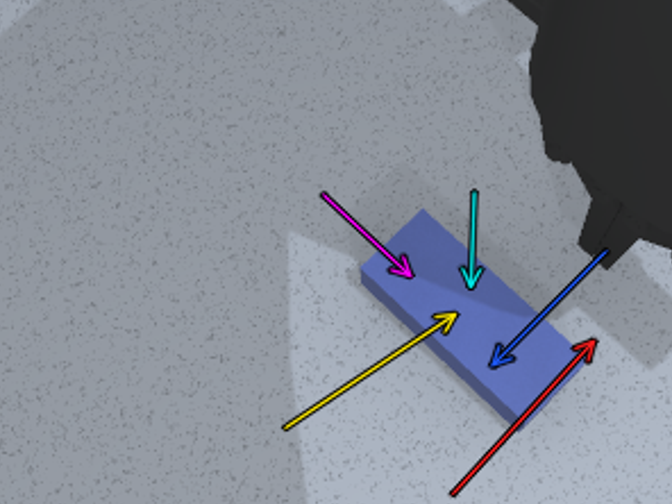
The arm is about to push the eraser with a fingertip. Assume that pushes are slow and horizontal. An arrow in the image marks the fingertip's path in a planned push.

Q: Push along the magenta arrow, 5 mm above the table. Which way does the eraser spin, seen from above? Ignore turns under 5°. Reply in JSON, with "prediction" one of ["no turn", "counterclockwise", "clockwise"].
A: {"prediction": "no turn"}
